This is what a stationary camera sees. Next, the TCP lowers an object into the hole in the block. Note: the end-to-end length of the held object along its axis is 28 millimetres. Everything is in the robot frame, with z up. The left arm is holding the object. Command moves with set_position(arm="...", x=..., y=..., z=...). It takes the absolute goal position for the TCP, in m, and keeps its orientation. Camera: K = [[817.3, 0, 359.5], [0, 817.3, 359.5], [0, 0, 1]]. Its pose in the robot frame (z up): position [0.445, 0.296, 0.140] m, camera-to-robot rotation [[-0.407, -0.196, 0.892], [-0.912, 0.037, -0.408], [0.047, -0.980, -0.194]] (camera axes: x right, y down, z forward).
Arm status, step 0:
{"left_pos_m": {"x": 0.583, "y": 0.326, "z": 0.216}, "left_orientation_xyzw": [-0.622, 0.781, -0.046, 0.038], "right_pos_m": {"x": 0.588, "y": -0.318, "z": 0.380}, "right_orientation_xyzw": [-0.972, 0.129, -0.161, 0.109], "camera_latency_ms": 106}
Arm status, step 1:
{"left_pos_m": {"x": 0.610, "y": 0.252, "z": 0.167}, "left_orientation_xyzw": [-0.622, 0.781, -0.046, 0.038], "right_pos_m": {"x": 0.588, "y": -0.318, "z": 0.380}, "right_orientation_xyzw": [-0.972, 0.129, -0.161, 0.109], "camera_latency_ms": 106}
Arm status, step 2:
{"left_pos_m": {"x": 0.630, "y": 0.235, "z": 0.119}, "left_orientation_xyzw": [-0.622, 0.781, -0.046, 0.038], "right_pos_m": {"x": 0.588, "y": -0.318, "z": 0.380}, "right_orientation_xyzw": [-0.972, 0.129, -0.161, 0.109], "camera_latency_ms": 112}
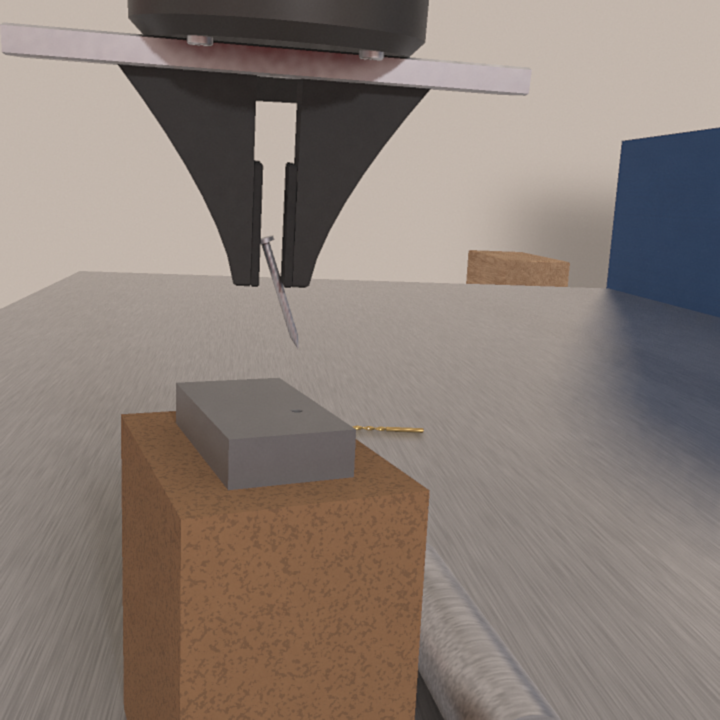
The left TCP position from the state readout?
{"x": 0.630, "y": 0.235, "z": 0.119}
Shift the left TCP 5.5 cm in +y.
set_position(arm="left", x=0.630, y=0.290, z=0.119)
